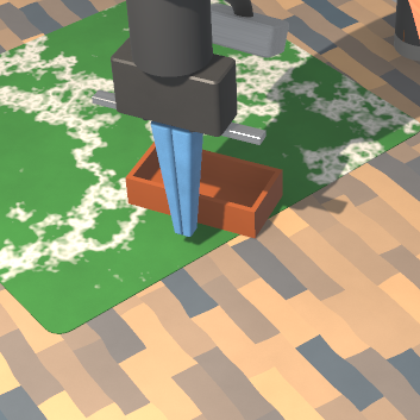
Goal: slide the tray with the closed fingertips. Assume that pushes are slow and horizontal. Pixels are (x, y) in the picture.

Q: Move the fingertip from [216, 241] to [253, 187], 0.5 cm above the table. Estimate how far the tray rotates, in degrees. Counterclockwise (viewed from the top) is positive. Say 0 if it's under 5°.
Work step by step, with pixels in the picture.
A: In the picture, it goes mostly up.
The center of mass is at [205, 190].
The push's line passes right of the center of mass.
Pushing up, right of the center of mass, turns it counterclockwise.
Answer: 44
